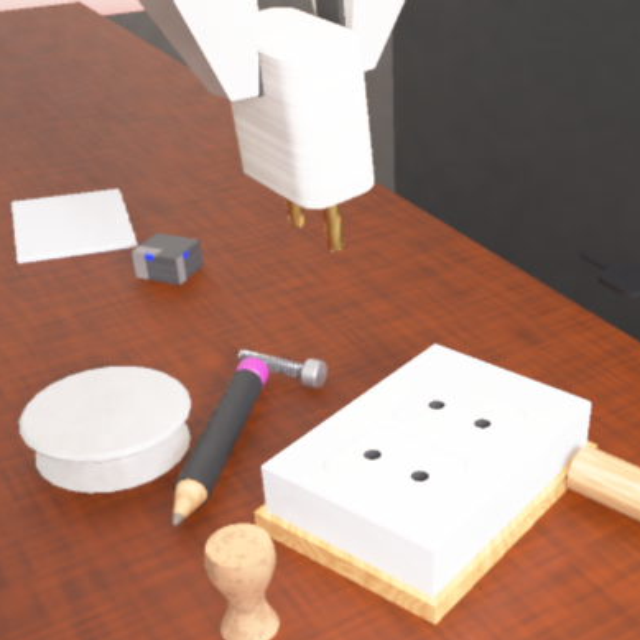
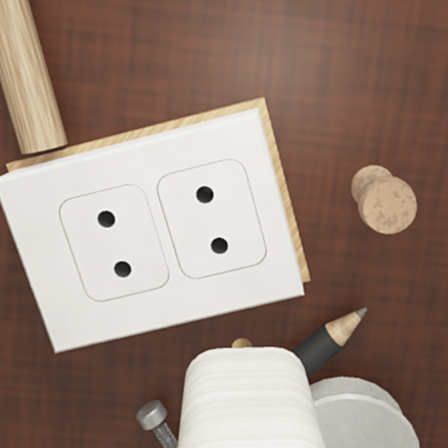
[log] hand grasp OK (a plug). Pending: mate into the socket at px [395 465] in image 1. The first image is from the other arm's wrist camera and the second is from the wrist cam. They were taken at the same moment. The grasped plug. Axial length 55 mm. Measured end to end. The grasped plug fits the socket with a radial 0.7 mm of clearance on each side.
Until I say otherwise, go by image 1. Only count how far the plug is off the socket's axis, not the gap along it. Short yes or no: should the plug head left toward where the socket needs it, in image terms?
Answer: No
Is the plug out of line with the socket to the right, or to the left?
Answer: left
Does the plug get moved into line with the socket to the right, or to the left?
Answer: right
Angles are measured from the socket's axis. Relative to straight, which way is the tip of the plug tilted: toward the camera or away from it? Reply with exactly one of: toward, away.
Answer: away
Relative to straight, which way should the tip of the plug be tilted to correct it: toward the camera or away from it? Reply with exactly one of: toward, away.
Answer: toward
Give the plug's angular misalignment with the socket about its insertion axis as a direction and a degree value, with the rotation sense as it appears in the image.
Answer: clockwise 15.3 deg
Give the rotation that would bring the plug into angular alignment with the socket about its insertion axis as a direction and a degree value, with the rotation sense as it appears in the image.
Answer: anticlockwise 15.3 deg
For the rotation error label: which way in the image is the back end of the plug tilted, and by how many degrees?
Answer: Left, 3.8°
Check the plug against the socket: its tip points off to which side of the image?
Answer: Right
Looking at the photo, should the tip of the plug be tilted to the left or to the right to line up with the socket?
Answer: To the left.
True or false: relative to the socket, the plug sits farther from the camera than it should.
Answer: True
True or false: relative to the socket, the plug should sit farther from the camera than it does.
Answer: False
